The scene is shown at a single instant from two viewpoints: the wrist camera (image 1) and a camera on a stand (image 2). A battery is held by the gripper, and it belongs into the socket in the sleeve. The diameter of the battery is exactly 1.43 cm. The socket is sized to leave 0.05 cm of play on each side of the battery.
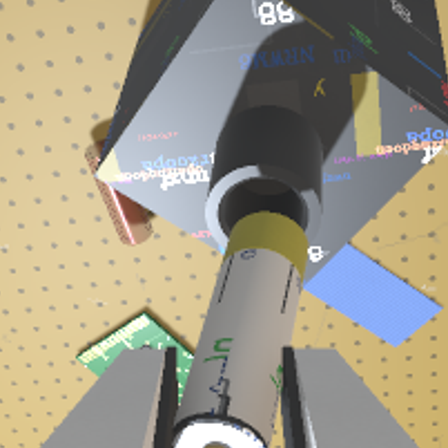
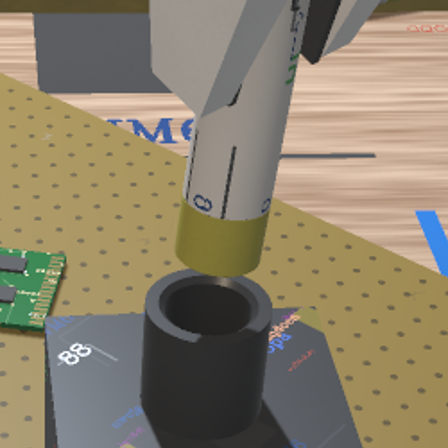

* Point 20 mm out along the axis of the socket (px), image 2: (217, 205)
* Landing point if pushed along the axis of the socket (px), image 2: (211, 315)
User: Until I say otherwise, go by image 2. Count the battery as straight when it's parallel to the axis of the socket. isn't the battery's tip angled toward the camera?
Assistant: yes
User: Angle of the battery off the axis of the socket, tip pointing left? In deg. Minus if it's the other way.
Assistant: 4
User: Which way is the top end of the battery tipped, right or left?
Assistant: It's tipped right.
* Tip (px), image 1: (269, 244)
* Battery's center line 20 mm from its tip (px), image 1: (251, 317)
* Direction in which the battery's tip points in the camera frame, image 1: [0.18, -0.70, 0.69]
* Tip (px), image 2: (216, 255)
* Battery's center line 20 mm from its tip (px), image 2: (235, 146)
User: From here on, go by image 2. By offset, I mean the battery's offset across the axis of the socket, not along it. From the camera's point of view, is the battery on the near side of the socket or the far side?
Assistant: The near side.
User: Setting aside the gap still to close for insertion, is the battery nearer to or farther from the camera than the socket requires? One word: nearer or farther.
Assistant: nearer
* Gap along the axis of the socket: 12.3 mm
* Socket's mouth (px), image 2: (208, 304)
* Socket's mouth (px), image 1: (263, 215)
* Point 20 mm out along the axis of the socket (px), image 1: (256, 283)
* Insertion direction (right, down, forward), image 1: [0.08, -0.72, 0.69]
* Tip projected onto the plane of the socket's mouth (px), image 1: (272, 204)
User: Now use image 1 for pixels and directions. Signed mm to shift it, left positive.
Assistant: 1.6 mm
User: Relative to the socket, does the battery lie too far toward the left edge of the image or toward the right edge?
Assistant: It lies too far toward the right edge.
